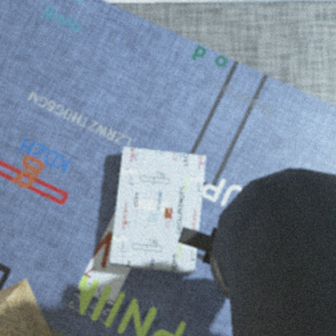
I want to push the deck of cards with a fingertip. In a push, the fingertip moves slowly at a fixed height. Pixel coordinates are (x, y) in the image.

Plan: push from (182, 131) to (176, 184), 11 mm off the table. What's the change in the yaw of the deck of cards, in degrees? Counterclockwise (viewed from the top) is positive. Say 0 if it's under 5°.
-13
